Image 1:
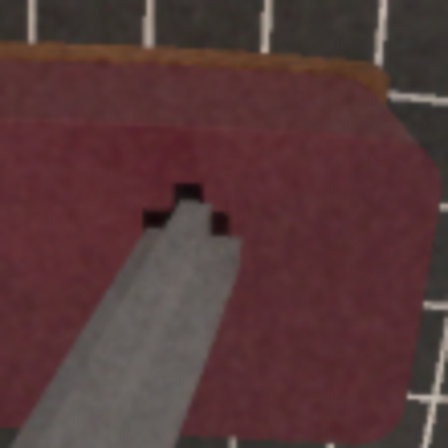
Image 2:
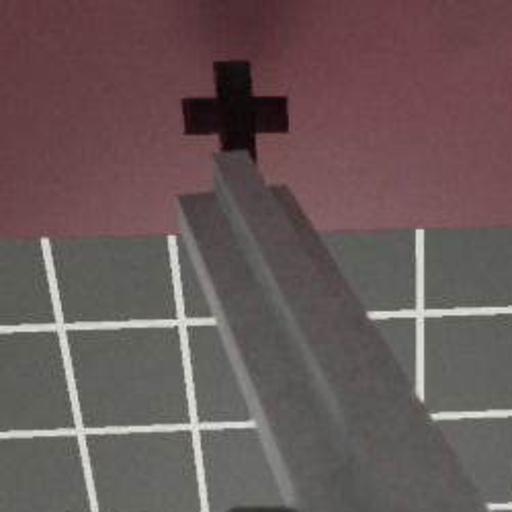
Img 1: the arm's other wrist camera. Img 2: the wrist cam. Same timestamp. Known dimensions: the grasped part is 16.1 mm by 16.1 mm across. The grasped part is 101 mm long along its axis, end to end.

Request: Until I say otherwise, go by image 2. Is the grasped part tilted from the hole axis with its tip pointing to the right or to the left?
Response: left
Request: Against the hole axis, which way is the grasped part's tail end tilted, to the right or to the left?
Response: right
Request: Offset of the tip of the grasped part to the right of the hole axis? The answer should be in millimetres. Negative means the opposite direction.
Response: 1
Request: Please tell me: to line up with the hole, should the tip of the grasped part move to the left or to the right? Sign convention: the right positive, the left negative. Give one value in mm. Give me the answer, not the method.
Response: -1
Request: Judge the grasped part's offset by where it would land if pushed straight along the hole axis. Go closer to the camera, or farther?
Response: Closer.
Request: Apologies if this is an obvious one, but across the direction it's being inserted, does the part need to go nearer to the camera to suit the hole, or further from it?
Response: nearer
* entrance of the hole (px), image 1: (186, 225)
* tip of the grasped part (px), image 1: (194, 245)
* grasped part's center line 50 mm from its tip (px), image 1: (131, 373)
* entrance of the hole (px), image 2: (235, 115)
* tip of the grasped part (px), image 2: (232, 204)
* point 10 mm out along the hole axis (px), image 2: (233, 134)
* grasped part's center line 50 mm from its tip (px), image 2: (306, 352)
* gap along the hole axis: 26 mm
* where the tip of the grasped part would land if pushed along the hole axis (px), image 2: (238, 149)
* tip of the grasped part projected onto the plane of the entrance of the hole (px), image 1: (188, 198)
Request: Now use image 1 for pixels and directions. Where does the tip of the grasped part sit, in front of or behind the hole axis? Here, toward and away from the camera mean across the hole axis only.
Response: in front
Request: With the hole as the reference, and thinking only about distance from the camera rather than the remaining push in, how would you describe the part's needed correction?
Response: Further from the camera
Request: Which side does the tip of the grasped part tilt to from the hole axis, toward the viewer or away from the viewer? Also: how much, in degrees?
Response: away, 2.3°
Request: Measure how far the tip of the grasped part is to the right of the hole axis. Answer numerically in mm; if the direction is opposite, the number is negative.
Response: 1
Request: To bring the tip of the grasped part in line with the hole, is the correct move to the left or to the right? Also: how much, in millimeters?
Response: left, 1 mm
